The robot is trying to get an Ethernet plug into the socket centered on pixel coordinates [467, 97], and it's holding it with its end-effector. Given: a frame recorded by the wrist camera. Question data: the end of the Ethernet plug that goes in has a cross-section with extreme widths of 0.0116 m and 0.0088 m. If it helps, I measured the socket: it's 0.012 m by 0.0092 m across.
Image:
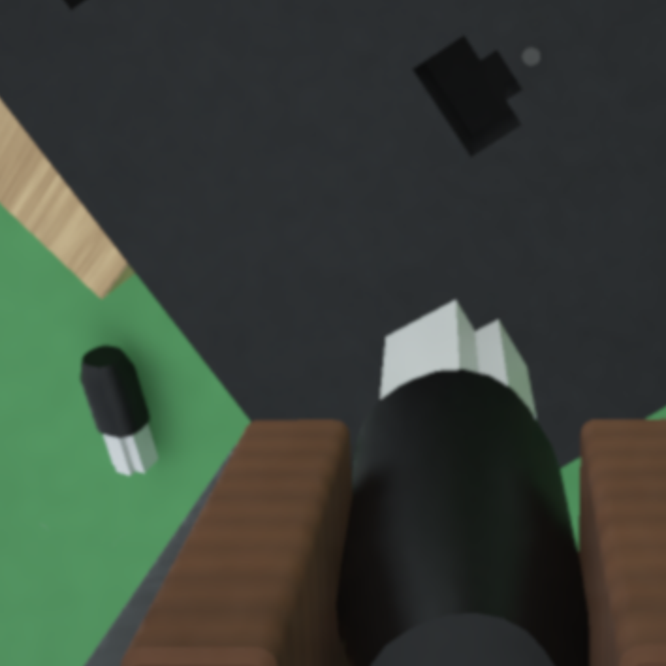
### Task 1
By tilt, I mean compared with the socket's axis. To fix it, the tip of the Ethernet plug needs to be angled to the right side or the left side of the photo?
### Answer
It needs to be angled to the right side.

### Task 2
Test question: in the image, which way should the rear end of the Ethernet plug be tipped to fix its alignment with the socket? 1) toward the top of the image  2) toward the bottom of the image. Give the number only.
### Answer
1

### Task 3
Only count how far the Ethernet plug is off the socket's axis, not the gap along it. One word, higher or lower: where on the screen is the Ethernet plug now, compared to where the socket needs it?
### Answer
lower

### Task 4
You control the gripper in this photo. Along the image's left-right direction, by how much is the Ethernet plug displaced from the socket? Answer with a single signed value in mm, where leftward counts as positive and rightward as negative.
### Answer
+0.7 mm

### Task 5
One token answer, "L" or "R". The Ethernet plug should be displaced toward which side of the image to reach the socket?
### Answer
R

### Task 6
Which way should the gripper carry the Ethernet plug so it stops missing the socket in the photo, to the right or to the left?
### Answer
It should carry it to the right.

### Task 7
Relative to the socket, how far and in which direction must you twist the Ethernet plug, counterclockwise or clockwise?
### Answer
Twist it 4° counterclockwise.
